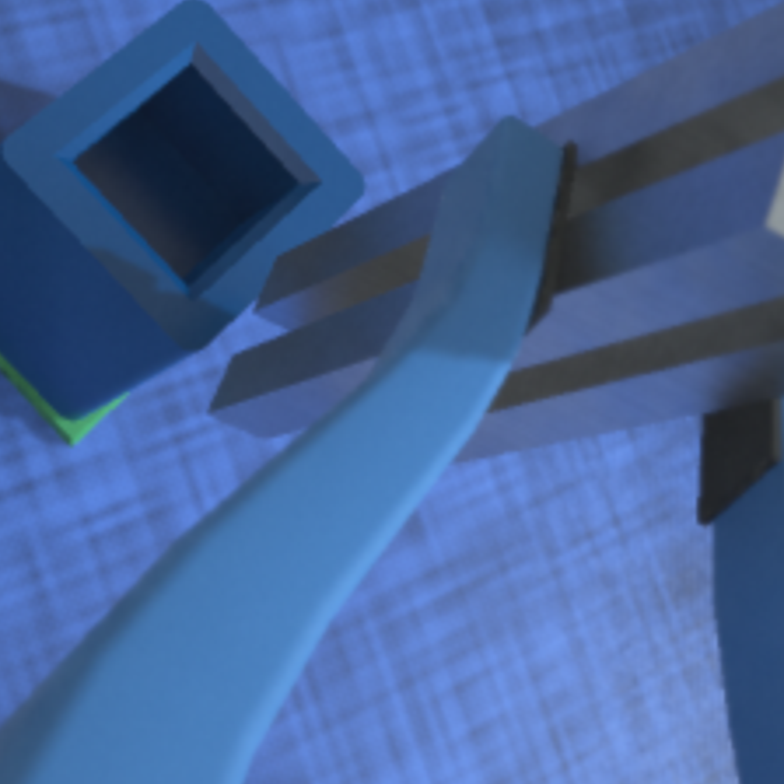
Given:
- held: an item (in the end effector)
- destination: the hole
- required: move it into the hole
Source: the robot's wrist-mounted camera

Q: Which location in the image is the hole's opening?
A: (194, 168)
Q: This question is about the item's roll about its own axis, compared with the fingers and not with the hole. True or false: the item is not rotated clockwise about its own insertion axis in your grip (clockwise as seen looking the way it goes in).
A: True
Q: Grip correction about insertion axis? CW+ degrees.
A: +6°
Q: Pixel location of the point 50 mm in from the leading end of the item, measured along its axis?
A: (500, 306)
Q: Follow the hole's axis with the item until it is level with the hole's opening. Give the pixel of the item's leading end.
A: (290, 383)
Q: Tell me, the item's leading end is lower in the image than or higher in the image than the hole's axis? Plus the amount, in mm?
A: lower, 24.1 mm
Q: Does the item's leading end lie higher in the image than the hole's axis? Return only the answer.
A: no
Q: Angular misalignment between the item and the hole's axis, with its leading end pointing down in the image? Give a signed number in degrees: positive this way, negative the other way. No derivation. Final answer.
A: -6
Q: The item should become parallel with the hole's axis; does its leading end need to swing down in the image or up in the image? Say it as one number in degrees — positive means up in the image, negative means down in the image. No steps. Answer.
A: -6
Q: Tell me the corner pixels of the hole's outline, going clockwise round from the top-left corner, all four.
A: (74, 156), (195, 57), (306, 180), (193, 284)
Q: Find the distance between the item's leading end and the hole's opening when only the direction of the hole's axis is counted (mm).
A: 8.0 mm
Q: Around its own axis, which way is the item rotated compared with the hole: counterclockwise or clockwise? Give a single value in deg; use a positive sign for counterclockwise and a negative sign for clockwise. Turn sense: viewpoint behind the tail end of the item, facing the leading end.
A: 22
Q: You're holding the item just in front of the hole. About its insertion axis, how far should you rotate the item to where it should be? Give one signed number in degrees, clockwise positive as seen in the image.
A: +22°
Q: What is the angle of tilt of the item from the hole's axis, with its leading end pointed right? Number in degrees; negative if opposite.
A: 4
